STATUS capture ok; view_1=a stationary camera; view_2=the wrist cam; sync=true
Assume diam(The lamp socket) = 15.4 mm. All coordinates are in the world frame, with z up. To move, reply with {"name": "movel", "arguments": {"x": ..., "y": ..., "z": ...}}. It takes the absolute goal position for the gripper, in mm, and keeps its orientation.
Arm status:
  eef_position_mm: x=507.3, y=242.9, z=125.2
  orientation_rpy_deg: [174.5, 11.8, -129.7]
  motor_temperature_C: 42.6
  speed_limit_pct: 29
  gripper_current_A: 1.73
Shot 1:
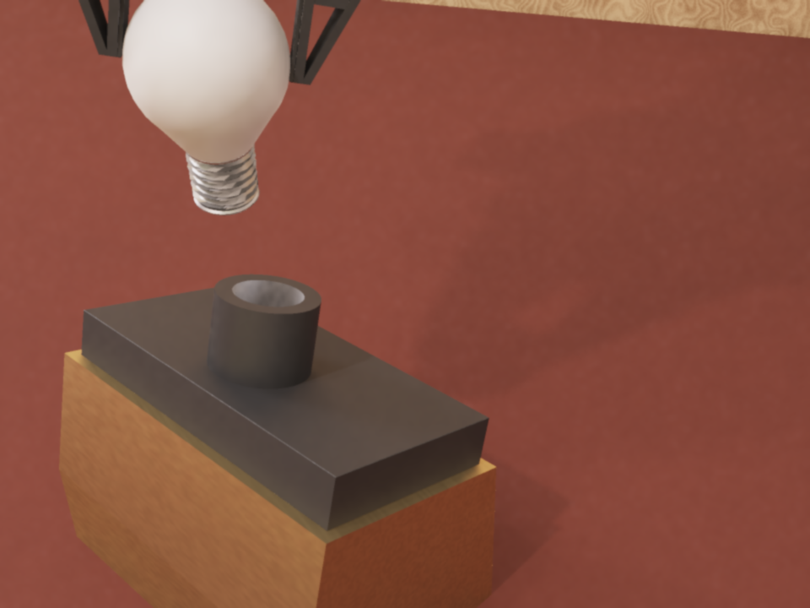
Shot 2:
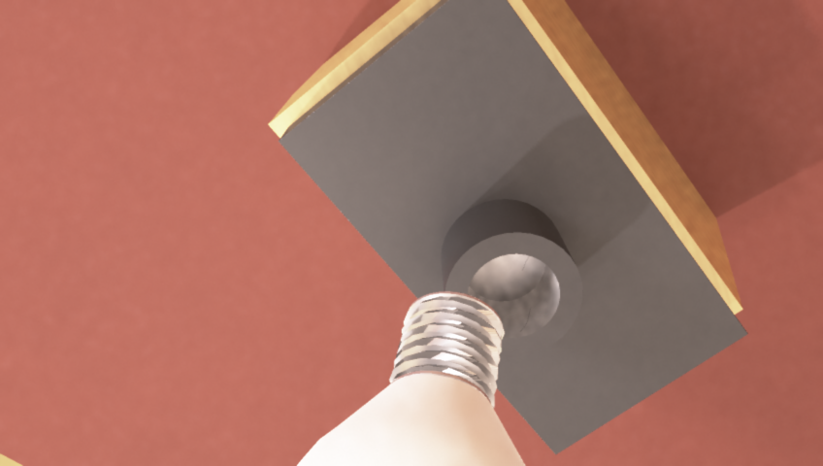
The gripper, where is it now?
x=507.3, y=242.9, z=125.2
